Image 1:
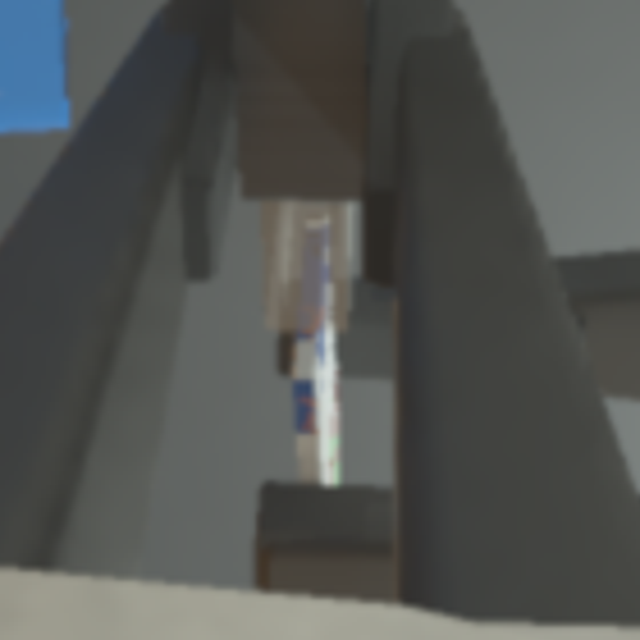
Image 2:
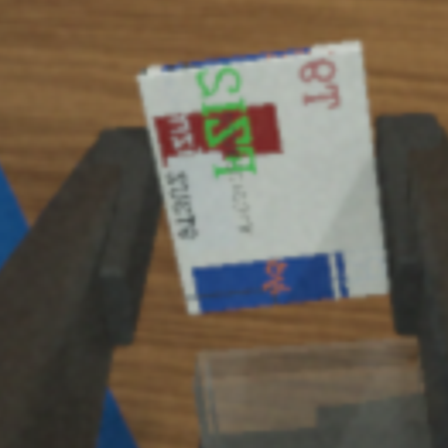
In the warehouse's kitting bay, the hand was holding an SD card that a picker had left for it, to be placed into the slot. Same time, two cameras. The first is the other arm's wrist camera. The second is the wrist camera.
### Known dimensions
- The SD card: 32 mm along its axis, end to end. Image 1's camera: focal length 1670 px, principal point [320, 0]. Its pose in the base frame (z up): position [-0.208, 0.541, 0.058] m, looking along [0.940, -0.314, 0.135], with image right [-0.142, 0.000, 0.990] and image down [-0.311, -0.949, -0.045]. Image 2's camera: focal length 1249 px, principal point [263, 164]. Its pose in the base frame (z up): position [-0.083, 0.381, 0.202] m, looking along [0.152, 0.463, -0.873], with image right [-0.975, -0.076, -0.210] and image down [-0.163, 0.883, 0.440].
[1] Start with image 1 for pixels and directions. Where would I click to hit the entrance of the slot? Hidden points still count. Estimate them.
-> [314, 229]
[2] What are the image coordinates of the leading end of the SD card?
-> [310, 291]
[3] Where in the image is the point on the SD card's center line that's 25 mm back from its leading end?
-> [322, 477]
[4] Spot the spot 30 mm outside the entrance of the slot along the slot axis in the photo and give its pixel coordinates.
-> [317, 471]
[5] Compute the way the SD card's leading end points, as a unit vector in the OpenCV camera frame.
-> [-0.05, -0.86, -0.51]
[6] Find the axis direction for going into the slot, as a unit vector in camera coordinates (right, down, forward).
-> [-0.01, -0.88, -0.48]
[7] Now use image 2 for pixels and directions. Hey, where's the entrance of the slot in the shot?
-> [312, 361]
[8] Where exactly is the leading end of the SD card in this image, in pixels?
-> [289, 299]
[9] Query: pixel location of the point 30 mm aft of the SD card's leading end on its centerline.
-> [251, 75]
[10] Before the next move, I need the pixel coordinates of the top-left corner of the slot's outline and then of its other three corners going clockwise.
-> [208, 358], [416, 344], [419, 364], [205, 378]
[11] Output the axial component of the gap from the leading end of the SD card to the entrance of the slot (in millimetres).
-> 9 mm
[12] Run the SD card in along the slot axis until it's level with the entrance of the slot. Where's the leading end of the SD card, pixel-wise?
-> [295, 359]
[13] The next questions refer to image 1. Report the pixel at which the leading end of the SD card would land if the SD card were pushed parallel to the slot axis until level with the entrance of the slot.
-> [308, 216]
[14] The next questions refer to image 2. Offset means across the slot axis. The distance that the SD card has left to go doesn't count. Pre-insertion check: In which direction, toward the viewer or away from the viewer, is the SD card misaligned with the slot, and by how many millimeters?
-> Away from the viewer, 1 mm
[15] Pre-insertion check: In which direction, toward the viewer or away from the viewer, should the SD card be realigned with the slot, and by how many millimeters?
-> Toward the viewer, 1 mm
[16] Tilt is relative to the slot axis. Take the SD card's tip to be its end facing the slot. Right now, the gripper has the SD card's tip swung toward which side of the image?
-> Right
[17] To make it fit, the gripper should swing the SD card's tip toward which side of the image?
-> Left
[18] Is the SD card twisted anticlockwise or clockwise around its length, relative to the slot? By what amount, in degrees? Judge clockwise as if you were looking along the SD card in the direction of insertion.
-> 0°
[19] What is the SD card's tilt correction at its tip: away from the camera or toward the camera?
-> The tip needs 2° toward the camera.
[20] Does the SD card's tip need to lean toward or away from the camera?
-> It needs to lean toward the camera.
